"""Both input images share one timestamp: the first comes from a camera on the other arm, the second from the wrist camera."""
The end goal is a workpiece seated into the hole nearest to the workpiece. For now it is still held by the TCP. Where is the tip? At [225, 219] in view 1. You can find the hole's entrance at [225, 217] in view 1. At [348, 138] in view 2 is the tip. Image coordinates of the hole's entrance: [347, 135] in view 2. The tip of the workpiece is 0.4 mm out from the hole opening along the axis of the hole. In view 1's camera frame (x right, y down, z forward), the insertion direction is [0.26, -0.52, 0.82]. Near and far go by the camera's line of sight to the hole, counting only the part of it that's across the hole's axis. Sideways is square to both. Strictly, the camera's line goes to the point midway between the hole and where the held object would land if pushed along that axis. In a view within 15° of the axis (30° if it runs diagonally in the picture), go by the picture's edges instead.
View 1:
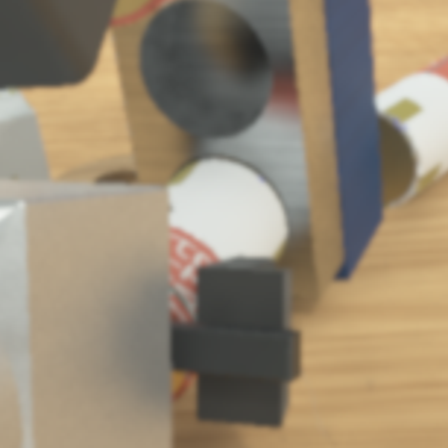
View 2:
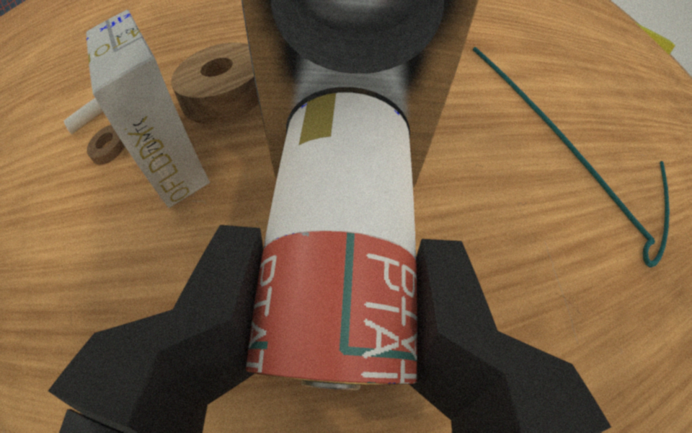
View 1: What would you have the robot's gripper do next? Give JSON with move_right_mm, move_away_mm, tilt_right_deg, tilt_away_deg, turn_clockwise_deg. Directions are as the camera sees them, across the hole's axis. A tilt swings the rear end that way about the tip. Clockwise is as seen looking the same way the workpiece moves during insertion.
{"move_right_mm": -0.4, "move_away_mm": -0.2, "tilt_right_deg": 0, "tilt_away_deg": -1, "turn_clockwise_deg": 0}

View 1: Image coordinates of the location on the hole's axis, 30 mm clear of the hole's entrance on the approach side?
[179, 271]

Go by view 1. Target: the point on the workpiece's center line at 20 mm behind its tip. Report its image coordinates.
[196, 255]

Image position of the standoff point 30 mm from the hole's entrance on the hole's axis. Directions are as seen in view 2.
[341, 234]

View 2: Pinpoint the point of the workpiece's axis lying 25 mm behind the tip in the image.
[342, 218]

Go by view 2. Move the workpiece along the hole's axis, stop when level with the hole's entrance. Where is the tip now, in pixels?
[348, 137]

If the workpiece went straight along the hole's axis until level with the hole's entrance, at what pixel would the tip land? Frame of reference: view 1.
[226, 219]
